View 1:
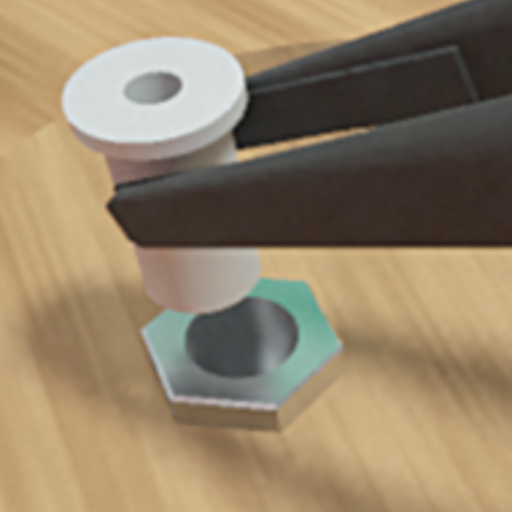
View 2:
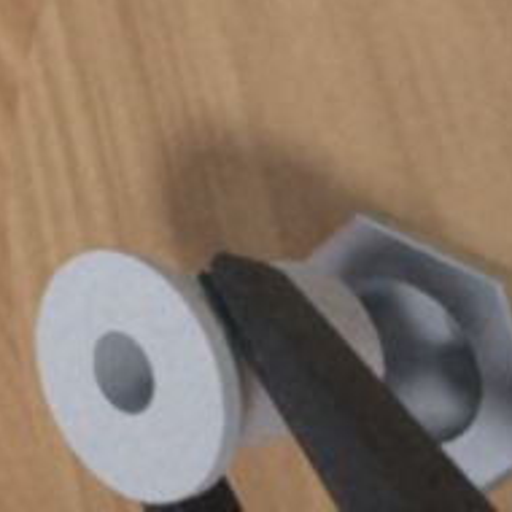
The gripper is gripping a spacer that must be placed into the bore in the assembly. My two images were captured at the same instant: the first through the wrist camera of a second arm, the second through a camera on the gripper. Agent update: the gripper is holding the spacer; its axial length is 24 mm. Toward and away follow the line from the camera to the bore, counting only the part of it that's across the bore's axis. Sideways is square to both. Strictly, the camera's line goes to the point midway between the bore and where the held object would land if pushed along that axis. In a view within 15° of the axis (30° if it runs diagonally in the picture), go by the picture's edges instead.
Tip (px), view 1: (203, 273)
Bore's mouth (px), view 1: (242, 336)
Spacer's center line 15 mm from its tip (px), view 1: (173, 162)
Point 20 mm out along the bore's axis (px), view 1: (219, 201)
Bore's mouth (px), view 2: (398, 359)
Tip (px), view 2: (308, 341)
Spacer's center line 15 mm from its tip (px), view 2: (195, 360)
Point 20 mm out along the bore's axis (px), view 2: (269, 402)
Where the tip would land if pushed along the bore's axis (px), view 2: (360, 326)
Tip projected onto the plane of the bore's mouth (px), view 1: (213, 327)
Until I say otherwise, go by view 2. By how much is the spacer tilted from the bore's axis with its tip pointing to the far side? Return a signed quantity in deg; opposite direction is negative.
-1.7
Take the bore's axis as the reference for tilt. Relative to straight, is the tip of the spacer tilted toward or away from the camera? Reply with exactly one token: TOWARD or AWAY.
TOWARD
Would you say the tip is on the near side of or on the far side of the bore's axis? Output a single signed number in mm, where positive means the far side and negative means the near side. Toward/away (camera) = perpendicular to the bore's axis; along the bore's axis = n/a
+1.8
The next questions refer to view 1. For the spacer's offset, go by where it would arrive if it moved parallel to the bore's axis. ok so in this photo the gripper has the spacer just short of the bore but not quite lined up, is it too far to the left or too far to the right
too far to the left
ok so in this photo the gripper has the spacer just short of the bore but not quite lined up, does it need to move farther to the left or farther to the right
farther to the right
